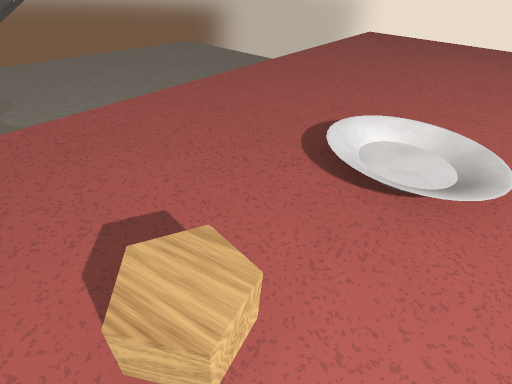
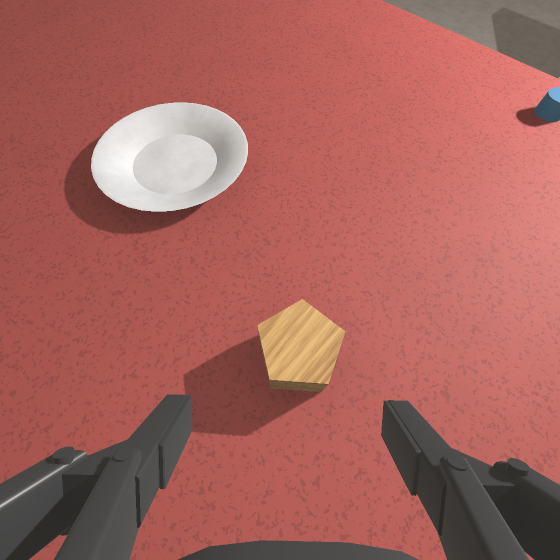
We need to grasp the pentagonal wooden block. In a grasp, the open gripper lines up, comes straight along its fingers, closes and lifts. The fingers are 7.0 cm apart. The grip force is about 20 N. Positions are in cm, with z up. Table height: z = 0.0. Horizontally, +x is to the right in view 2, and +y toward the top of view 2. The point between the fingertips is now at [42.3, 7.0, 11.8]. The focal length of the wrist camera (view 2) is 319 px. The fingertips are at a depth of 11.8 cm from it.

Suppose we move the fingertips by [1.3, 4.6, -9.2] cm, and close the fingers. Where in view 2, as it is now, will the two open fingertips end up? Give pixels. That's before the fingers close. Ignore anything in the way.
[249, 352] and [350, 355]

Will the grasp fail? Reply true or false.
false

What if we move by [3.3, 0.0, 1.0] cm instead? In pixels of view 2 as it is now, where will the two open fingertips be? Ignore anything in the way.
[280, 410] and [485, 415]

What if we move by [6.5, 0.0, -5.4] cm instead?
[340, 422] and [474, 426]
